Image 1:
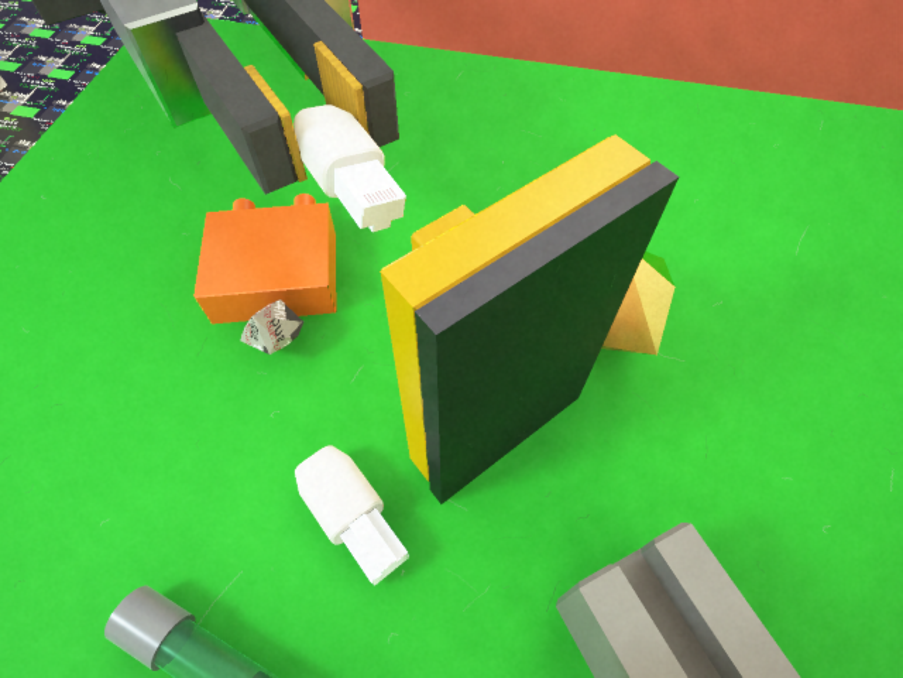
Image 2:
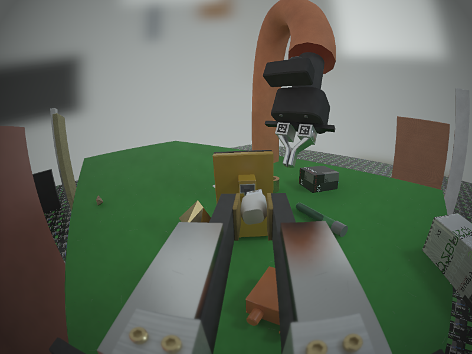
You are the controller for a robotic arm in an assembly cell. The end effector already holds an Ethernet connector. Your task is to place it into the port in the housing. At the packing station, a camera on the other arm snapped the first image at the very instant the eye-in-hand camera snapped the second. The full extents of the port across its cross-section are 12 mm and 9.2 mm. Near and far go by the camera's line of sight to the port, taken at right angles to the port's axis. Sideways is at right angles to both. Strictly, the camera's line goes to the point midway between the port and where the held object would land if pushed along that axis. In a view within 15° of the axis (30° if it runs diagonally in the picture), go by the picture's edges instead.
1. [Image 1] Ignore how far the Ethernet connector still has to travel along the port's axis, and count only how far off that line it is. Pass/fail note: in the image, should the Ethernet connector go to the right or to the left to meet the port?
To the right
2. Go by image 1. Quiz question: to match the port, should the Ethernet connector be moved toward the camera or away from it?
Away from it
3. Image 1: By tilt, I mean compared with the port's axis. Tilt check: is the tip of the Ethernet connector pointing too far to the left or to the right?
left
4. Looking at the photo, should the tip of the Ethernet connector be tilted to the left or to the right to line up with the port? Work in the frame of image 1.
To the right.
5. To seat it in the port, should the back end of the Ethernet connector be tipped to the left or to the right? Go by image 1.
left
